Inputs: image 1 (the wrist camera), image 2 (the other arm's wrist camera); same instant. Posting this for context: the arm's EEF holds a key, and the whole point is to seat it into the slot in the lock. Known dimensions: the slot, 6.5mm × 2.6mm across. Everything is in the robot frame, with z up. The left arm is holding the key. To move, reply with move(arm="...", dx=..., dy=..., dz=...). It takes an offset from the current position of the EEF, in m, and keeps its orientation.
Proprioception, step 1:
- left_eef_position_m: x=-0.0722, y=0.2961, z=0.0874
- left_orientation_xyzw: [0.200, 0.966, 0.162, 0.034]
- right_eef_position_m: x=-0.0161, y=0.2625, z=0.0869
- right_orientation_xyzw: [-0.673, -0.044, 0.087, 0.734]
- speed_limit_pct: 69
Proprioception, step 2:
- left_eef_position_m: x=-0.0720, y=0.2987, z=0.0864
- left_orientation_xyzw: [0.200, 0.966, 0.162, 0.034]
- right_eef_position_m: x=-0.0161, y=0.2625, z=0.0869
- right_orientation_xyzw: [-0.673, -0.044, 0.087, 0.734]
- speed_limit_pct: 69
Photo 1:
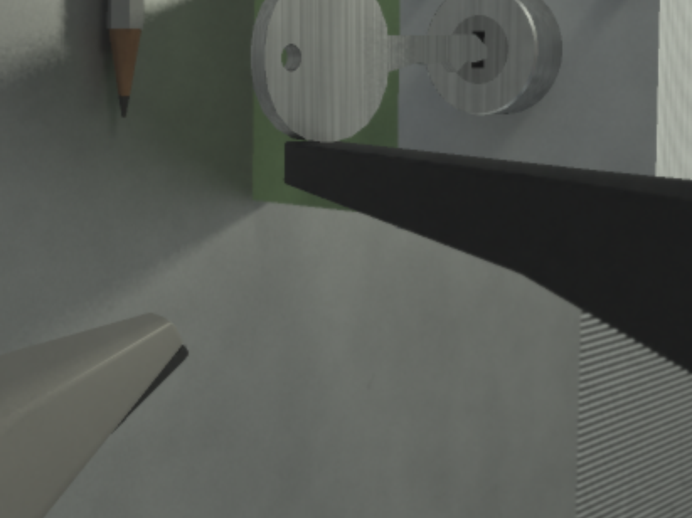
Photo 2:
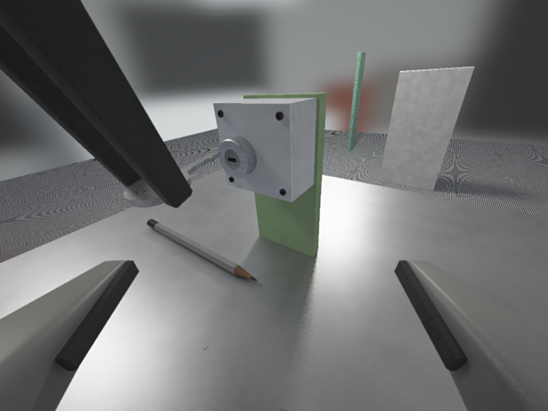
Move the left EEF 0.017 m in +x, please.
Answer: move(arm="left", dx=0.0170, dy=0.0000, dz=0.0000)
